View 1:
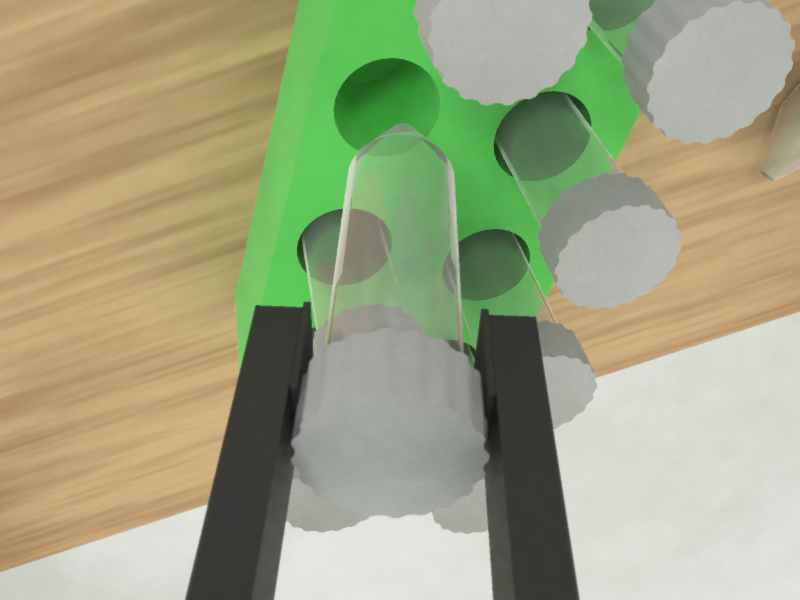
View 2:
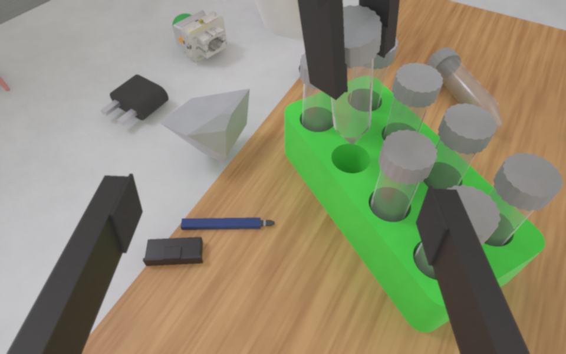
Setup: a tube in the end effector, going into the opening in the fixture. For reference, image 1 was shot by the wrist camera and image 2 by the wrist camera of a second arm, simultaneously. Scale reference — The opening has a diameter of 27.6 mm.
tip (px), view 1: (403, 134)
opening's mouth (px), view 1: (387, 109)
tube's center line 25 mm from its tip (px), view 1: (400, 191)
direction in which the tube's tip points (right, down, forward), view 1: [0.02, -0.65, 0.76]
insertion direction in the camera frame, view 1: [-0.18, -0.65, 0.74]
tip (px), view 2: (352, 140)
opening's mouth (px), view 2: (350, 158)
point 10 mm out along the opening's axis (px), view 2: (352, 148)
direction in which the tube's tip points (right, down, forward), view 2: [0.16, 0.48, 0.86]
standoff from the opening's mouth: 16.3 mm
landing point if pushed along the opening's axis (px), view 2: (349, 156)
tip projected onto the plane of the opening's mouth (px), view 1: (391, 102)

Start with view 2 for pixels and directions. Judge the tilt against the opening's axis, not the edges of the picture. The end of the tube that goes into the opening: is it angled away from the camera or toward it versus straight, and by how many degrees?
Away from the camera, 10°

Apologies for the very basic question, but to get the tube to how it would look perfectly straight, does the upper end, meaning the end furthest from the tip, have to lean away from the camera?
Yes

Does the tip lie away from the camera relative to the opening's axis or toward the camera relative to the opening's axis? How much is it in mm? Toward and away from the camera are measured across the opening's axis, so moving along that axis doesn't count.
1.8 mm away

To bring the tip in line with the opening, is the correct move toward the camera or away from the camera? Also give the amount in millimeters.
1.8 mm toward

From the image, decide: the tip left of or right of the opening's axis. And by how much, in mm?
1.1 mm left

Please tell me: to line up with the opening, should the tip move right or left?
right

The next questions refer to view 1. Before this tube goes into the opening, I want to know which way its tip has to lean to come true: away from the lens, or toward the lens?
Toward the lens

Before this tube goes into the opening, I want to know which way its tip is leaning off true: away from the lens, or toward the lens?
Away from the lens
